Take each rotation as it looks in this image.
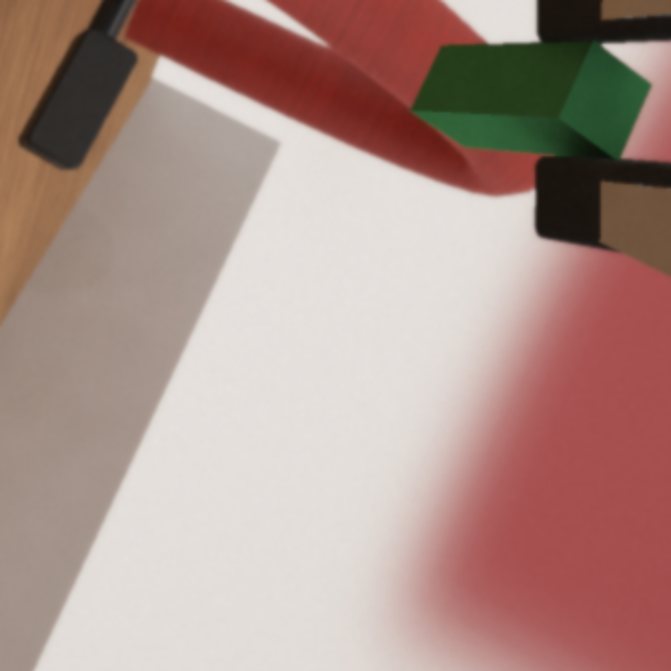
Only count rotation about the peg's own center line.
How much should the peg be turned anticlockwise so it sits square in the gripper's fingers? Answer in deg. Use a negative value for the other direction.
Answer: 29
